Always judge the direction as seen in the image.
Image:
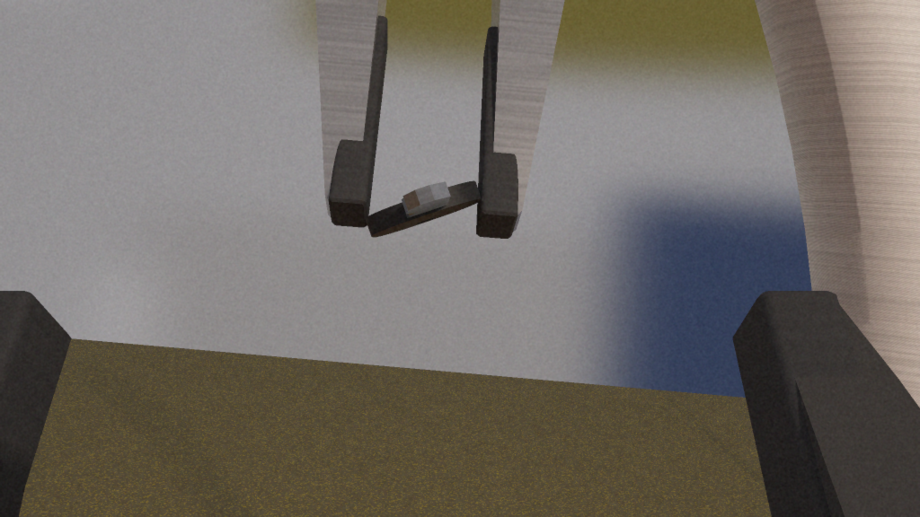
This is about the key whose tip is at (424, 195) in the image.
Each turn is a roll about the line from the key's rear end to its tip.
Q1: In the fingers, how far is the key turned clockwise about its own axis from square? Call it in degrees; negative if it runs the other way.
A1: -23.3
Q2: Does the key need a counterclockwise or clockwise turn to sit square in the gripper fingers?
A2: Clockwise
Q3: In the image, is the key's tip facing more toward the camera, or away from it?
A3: Toward
